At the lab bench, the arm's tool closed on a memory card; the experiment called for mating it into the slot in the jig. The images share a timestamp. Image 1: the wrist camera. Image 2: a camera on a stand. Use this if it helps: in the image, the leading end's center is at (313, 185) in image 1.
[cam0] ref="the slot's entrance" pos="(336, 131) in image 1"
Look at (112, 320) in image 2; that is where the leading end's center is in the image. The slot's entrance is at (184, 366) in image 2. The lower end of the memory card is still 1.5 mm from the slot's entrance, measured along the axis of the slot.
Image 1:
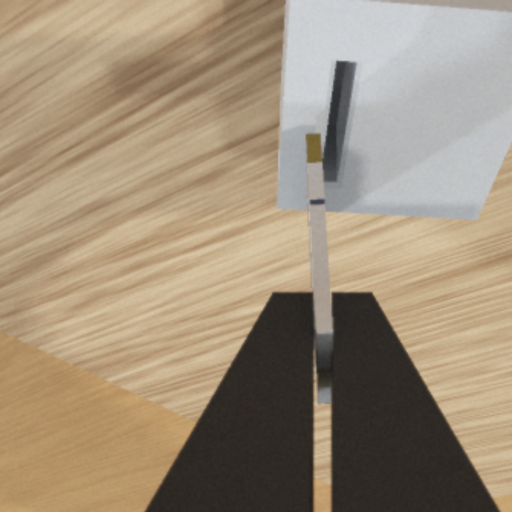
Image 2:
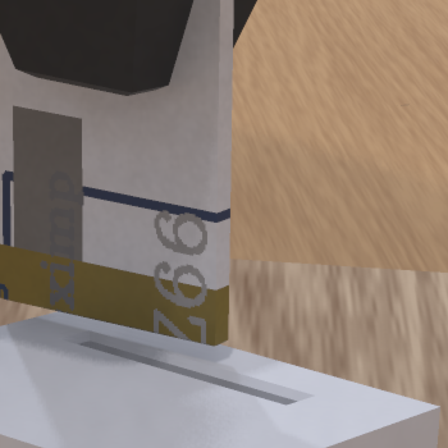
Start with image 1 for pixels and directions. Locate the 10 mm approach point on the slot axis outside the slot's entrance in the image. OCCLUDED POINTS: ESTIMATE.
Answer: (337, 186)

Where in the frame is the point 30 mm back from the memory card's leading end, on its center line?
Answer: (323, 359)

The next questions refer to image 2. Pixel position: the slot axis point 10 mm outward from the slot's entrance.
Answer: (190, 258)

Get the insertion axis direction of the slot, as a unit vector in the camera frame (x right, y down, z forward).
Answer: [-0.10, 0.95, 0.28]

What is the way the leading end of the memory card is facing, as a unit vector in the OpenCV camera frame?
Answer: [-0.06, 0.95, 0.32]

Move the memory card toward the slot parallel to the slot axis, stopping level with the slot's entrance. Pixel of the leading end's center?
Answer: (111, 335)

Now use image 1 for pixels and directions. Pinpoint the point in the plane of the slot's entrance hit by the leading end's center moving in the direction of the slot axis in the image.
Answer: (313, 177)

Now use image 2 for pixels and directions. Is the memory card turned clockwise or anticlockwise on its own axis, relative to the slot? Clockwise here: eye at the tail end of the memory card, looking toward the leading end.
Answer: Anticlockwise

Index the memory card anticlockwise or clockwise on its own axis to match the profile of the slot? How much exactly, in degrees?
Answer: Clockwise, 5.2°

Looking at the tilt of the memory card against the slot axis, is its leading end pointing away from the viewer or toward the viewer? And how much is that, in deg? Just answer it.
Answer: Away, 1.8°

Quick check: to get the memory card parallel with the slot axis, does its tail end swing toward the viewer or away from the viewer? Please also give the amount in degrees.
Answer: Away, 1.8°

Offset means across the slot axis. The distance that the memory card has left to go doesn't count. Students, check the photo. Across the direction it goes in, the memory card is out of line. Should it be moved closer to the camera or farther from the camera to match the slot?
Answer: Closer

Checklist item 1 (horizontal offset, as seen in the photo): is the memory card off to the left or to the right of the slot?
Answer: Left

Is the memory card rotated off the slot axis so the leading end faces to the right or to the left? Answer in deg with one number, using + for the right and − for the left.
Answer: 2.4

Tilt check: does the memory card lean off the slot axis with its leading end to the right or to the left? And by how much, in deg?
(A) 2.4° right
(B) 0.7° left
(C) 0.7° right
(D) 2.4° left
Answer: A

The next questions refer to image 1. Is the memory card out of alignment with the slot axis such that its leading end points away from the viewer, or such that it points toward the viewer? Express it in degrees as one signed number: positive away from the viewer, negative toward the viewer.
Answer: -1.0
